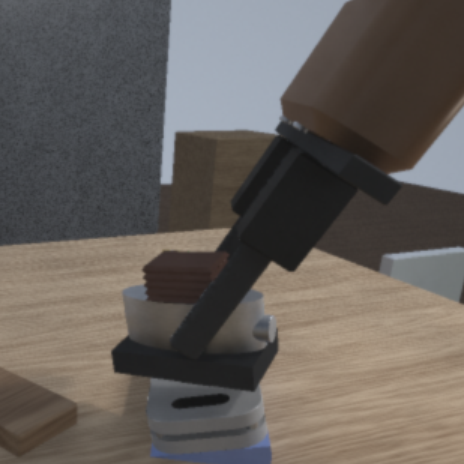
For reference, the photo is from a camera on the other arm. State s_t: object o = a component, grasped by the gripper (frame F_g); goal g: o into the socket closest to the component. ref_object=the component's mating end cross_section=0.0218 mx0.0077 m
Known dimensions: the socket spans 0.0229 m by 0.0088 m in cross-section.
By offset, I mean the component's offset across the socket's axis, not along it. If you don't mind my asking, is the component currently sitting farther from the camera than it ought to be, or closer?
farther
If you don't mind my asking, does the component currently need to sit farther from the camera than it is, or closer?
closer
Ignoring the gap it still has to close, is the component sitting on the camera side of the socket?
No
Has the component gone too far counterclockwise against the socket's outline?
No
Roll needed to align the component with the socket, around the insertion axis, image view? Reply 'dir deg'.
ccw 21
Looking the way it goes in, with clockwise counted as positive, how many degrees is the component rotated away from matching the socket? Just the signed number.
+21
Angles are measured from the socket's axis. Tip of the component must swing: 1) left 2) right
2
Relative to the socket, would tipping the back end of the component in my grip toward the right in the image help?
No
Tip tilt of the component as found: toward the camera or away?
As found, the tip is tilted 2° away from the camera.
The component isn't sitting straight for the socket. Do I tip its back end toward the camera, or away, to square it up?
Away
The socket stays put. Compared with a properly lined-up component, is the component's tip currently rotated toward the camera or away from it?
The tip is rotated 2° away from the camera.
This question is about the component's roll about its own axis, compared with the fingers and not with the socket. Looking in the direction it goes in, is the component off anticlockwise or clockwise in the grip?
clockwise
